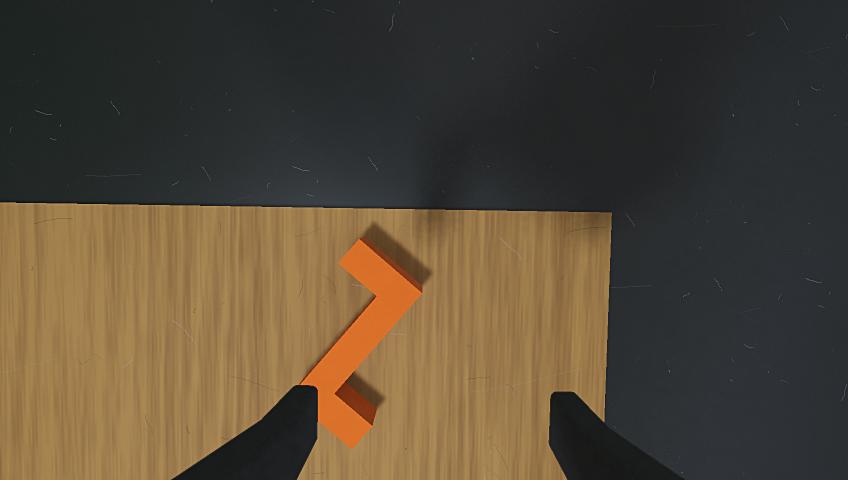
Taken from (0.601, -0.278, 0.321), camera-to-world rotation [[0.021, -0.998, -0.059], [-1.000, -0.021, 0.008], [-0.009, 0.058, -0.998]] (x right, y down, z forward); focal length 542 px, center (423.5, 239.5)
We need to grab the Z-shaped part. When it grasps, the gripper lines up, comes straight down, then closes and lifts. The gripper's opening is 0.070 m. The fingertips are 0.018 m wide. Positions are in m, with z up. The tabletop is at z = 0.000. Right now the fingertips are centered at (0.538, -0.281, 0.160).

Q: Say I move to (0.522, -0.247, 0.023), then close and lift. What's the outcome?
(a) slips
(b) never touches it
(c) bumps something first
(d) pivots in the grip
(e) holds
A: e

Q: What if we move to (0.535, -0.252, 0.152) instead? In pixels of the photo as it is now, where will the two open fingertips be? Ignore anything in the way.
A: (233, 408) and (453, 414)

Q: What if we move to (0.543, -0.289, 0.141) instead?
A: (353, 378) and (561, 383)

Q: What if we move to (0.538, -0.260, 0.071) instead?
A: (313, 340) and (463, 344)

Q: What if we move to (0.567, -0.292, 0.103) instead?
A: (374, 291) and (547, 295)
